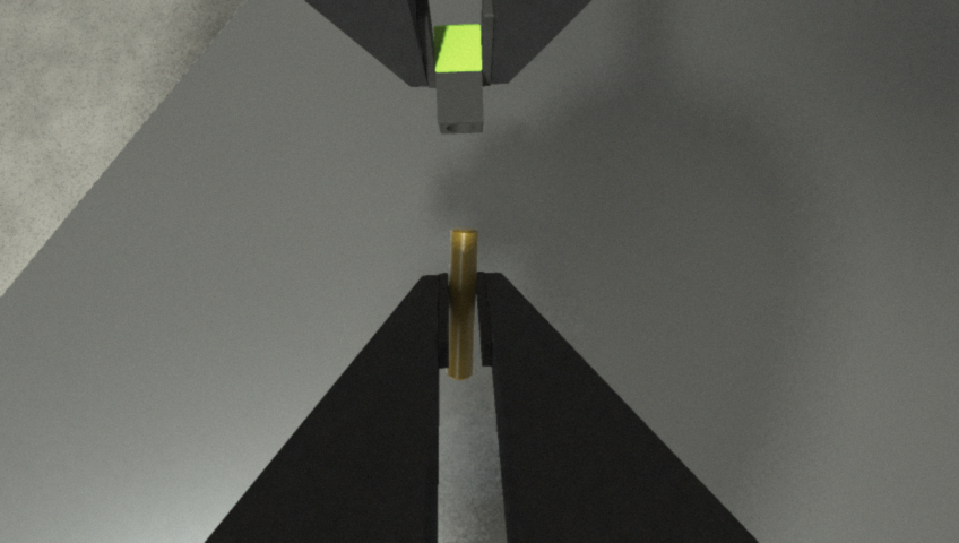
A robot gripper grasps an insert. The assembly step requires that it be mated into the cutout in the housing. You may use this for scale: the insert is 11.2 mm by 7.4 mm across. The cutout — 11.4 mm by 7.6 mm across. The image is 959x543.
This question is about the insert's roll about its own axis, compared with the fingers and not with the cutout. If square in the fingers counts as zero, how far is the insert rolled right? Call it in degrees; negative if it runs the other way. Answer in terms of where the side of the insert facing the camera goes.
0

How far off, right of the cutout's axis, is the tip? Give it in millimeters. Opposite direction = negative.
0

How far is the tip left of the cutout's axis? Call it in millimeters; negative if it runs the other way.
0

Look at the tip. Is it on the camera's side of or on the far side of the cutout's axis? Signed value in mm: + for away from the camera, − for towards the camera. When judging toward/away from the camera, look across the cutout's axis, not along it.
+4

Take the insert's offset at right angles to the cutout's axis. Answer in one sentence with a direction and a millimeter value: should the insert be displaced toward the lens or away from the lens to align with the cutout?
It should be displaced 4 mm toward the lens.

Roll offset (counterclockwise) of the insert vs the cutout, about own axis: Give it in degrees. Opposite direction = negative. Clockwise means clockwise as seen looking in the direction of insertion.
-1

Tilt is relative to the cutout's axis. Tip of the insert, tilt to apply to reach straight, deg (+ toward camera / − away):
-8°

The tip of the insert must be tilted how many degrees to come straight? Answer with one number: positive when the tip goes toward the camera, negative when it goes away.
-8°

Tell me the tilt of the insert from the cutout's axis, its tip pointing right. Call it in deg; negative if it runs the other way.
+4

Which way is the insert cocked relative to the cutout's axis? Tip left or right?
Right
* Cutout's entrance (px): (461, 128)
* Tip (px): (464, 228)
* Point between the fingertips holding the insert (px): (462, 282)
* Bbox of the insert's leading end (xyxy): [453, 226, 476, 230]
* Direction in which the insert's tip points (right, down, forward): [0.04, -0.99, -0.17]
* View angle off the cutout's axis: 79°
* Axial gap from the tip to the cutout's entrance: 26 mm
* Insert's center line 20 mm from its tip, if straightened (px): (467, 303)
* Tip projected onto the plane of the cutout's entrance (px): (461, 131)
